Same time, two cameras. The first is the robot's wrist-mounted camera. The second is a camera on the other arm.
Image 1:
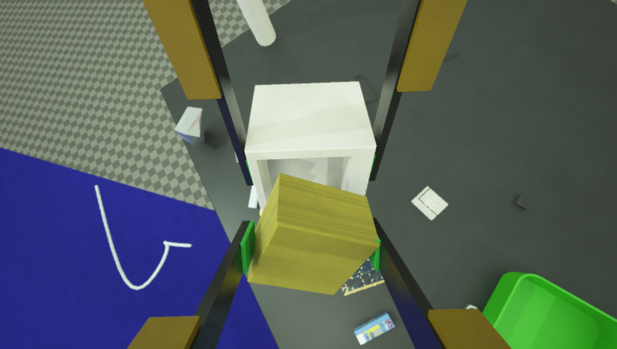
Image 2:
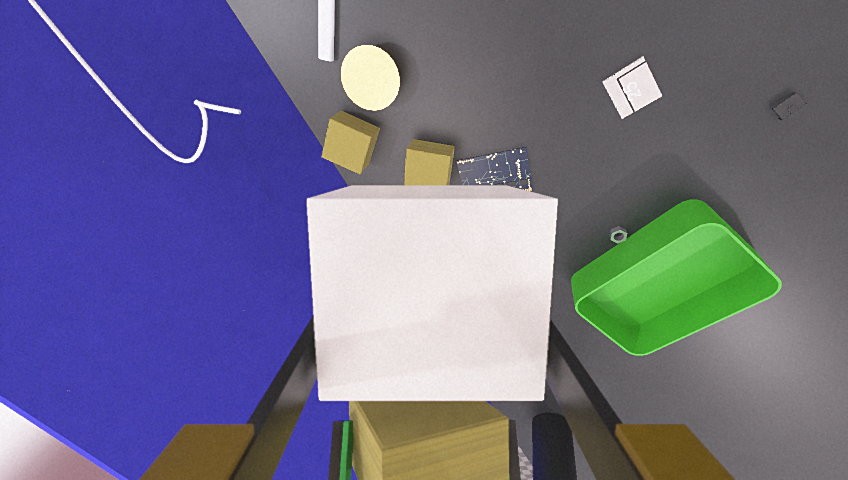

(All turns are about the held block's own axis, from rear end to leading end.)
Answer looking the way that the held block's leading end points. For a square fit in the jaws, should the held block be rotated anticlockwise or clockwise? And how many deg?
Anticlockwise, 22 degrees
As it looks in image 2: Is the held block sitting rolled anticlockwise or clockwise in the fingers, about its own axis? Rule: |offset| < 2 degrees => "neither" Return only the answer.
Anticlockwise
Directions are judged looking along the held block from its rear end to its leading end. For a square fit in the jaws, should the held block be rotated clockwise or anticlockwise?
Anticlockwise
